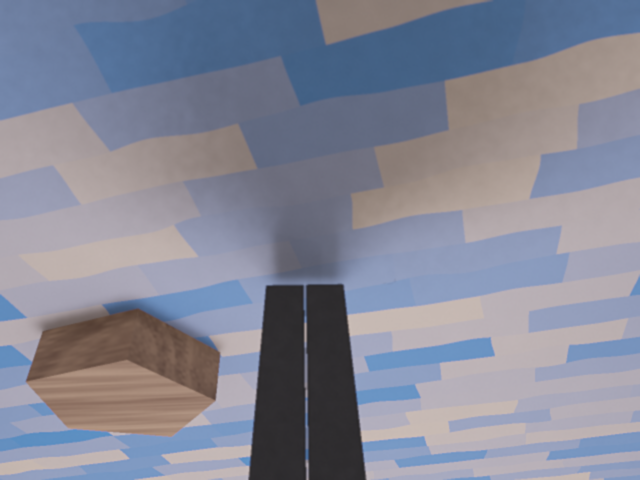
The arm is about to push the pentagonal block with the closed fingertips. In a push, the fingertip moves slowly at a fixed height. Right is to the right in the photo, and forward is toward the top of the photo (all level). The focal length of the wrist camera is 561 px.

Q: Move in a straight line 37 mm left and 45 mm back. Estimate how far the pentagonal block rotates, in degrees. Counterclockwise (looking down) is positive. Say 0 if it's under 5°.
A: -42

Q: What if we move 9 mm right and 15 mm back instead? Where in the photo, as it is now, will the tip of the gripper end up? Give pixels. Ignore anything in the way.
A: (342, 341)
